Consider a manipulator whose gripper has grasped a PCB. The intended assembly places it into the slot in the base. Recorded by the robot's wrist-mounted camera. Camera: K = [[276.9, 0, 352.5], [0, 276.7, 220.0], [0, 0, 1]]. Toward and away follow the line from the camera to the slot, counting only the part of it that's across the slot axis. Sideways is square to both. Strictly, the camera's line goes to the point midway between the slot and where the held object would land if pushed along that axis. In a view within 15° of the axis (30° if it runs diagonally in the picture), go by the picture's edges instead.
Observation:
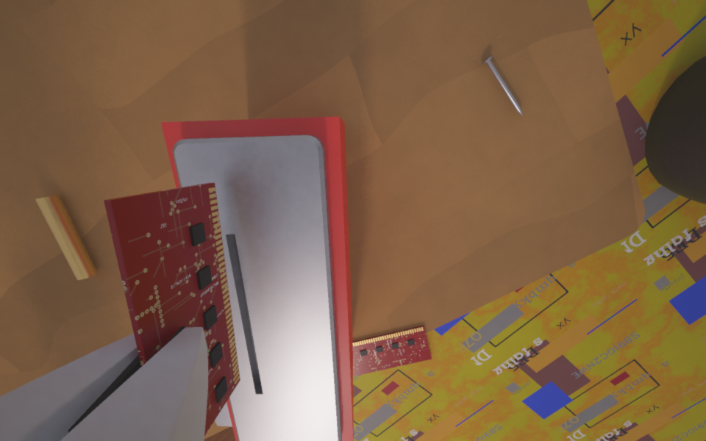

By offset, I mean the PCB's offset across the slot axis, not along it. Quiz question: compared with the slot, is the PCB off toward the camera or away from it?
Toward it
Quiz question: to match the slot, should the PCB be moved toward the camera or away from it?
Away from it
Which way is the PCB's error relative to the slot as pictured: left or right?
Left
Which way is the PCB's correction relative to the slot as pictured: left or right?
Right
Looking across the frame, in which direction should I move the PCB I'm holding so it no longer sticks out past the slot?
To the right.
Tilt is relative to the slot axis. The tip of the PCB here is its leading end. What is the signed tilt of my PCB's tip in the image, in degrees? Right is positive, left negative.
8°
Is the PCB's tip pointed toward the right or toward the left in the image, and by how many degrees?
Toward the right, 8°
